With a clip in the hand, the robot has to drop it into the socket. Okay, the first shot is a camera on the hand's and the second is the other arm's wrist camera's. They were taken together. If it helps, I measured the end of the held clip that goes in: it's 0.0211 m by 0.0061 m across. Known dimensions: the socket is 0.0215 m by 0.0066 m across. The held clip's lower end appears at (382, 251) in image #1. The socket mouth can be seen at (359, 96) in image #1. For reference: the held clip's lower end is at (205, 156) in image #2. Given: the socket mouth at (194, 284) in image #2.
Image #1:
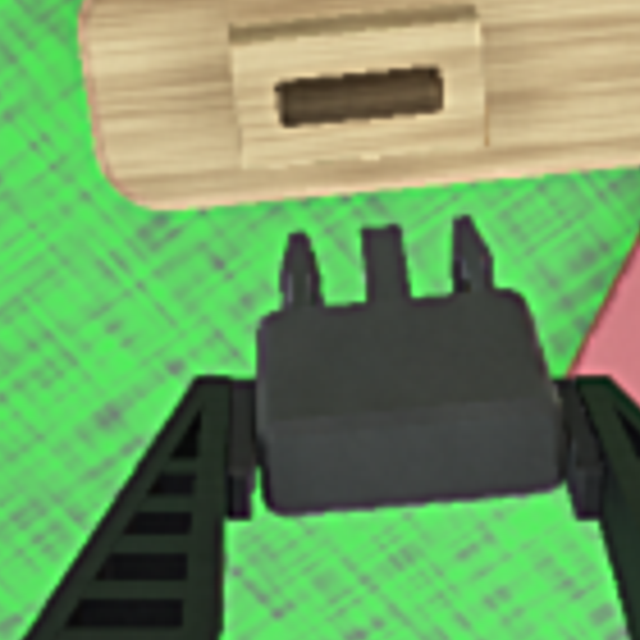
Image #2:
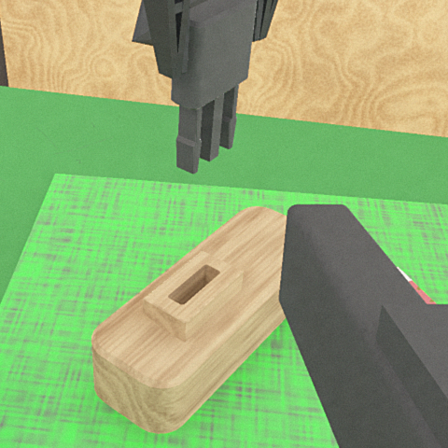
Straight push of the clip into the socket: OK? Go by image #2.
Yes. It's lined up and straight, so push it straight in.

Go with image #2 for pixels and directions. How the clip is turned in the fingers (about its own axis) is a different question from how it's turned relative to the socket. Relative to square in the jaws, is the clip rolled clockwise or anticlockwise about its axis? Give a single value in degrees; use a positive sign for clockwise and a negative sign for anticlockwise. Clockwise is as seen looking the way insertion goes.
-6

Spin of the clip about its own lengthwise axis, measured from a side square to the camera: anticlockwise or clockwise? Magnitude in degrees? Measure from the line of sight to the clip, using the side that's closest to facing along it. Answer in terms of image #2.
Clockwise, 34°

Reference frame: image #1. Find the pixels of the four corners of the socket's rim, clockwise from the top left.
(274, 80), (441, 64), (444, 112), (279, 128)

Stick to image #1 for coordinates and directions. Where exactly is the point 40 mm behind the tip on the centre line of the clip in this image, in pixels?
(410, 449)

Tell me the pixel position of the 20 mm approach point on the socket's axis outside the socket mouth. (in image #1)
(367, 151)

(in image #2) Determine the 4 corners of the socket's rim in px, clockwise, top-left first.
(166, 296), (205, 263), (221, 271), (182, 305)

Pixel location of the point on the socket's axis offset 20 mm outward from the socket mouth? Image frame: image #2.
(198, 236)

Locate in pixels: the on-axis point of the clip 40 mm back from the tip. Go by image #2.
(216, 15)

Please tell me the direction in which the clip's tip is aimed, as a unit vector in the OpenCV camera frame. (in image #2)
[0.00, 0.76, 0.65]

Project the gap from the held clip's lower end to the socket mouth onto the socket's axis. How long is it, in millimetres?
48.7 mm

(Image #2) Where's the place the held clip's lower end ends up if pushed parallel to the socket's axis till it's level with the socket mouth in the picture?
(195, 284)

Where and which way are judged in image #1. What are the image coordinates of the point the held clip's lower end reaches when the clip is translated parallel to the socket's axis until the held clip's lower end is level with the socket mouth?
(360, 98)
